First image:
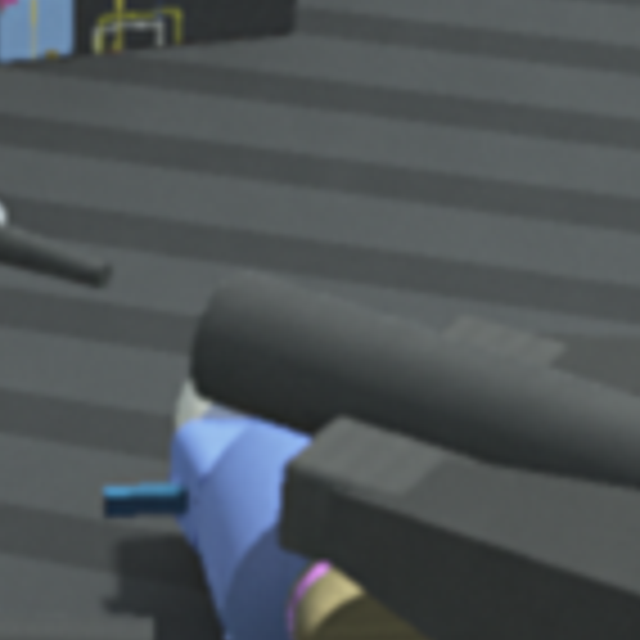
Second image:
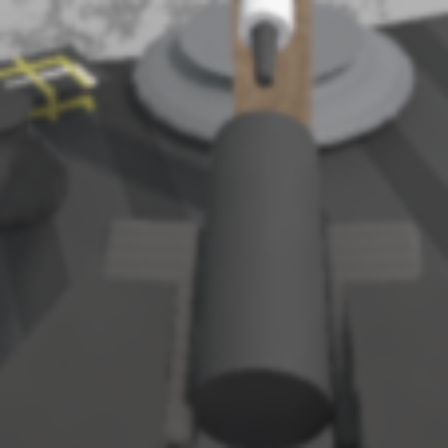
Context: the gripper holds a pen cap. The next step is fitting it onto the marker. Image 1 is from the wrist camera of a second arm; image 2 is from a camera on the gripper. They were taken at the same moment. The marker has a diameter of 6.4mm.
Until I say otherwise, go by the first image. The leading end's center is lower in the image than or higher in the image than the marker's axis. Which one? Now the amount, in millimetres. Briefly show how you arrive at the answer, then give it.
Leading end at (223,335), marker at (105,277)
Gap along the axis ≈ 10.4 mm
Pushed straight on, it lands at (104,297)
Its miss has a component of 19.4 px down in the image
Scale that way ≈ 13.51 px/mm
Offset = 19.4 / 13.51 = 1.4 mm
Answer: Lower, 1.4 mm

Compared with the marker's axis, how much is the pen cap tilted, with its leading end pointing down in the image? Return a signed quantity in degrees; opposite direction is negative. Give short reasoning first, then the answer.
Leading end at (223,335)
30 mm back along its center line: (601,463)
If it were straight, that would be at (603,458)
The difference has a component of 5.5 px down in the image
At about 14.86 px/mm, that's 5.5 / 14.86 = 0.4 mm
Its tail end leans asin(0.4 / 30) = 1° that way, so its leading end points up in the image
Answer: -1
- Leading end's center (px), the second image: (264,148)
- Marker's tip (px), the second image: (264,81)
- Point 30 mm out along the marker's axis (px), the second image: (263,259)
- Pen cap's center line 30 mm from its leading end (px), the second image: (261,357)
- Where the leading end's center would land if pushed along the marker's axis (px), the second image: (264,94)
